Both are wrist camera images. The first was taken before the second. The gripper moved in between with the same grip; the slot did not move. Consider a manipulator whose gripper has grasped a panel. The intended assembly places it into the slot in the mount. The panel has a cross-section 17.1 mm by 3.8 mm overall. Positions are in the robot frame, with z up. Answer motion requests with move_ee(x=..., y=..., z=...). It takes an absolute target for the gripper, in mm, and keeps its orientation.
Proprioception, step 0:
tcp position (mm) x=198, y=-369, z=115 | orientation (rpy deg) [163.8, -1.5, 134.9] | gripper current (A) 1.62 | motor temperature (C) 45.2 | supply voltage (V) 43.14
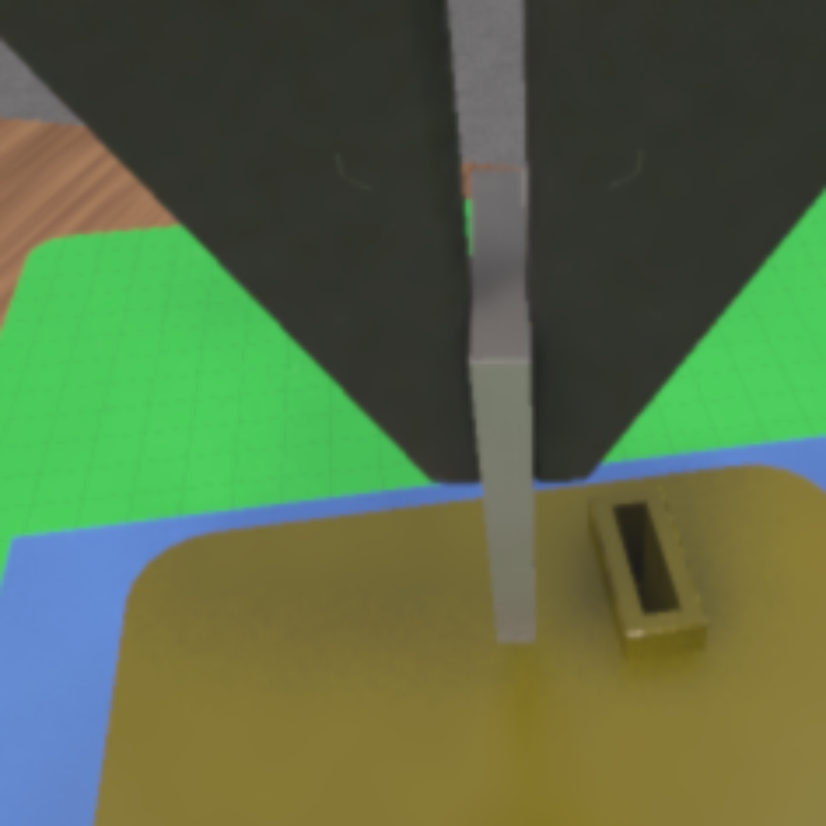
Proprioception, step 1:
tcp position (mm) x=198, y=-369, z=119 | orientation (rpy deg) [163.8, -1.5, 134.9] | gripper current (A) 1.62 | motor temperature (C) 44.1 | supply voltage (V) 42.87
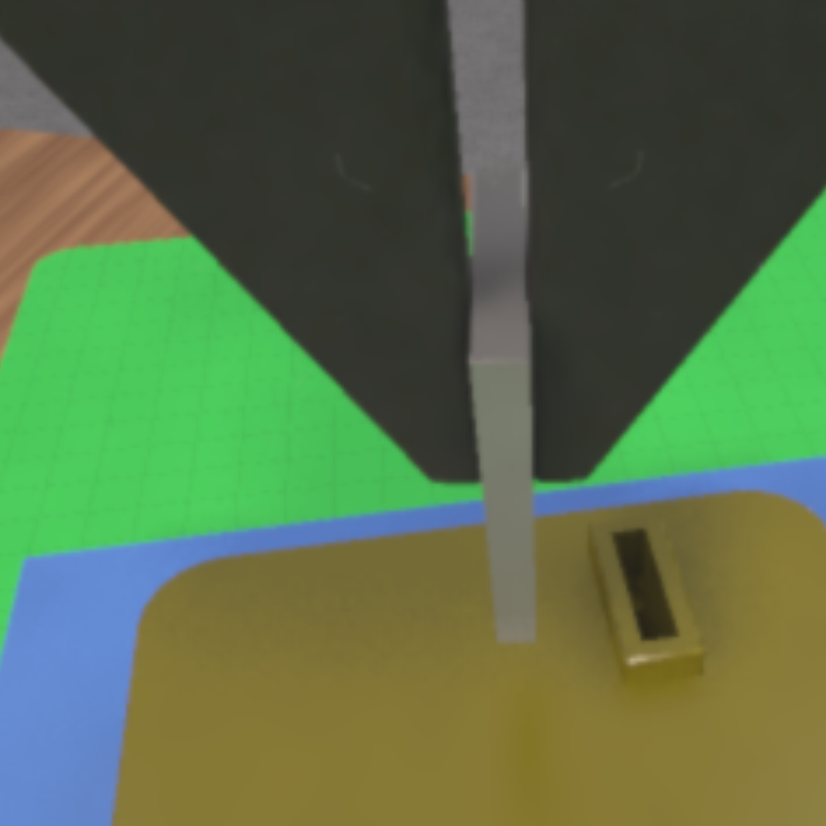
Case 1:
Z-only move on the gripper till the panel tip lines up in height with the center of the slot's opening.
move_ee(x=198, y=-369, z=110)
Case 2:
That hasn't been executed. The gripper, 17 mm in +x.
move_ee(x=215, y=-369, z=119)
